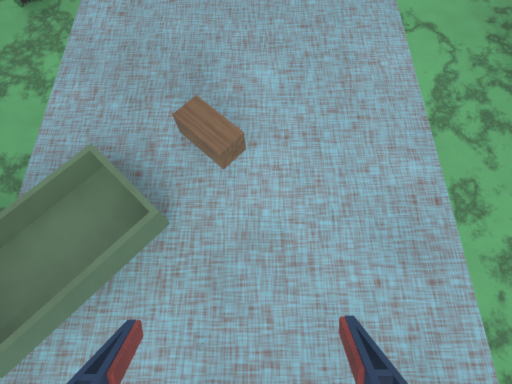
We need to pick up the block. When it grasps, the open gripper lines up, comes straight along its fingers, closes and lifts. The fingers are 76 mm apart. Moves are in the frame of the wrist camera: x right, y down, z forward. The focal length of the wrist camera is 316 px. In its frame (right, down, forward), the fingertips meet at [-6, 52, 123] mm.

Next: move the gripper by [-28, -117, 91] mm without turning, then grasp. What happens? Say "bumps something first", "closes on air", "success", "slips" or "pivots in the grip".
closes on air

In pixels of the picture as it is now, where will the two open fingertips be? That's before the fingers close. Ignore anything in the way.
[149, 97] and [262, 94]
